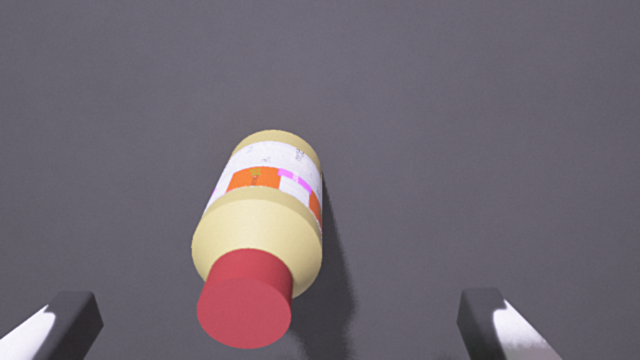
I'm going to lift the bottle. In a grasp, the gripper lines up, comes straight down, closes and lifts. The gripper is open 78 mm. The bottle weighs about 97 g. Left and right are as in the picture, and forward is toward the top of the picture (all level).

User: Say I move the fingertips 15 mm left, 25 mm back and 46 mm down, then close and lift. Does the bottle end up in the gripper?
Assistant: Yes

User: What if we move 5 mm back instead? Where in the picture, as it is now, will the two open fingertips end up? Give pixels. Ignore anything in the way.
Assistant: (105, 324) and (455, 322)
